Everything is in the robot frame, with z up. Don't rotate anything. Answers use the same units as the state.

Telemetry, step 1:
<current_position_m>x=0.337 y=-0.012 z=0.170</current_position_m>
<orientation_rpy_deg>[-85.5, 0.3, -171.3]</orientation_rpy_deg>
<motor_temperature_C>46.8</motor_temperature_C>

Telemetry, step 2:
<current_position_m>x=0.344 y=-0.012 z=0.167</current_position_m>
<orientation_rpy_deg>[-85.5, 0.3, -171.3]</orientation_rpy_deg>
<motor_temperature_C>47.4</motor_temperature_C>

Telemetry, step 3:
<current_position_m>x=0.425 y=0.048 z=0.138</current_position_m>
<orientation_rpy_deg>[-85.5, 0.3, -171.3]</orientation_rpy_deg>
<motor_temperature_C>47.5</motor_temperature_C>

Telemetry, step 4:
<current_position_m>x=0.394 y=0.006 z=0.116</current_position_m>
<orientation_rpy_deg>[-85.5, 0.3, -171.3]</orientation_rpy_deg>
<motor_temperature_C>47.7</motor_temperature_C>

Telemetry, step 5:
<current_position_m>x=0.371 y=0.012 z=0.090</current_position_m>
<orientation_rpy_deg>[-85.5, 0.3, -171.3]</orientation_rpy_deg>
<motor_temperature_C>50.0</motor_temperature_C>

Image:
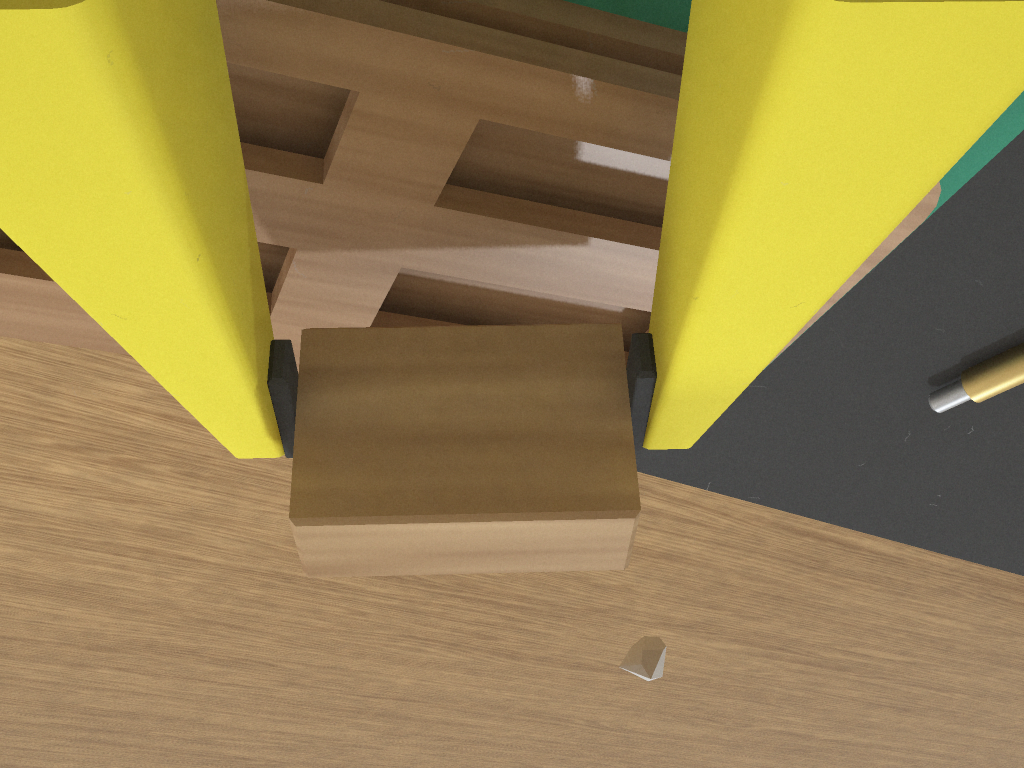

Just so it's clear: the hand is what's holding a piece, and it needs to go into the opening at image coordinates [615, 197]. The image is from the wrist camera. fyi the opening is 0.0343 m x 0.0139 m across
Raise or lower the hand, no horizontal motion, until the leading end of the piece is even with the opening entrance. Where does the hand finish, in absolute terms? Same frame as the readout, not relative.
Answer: x=0.371 y=0.012 z=0.080

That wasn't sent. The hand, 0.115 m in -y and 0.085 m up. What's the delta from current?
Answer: x=0.000 y=-0.115 z=0.085

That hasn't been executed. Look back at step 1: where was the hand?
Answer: x=0.337 y=-0.012 z=0.170
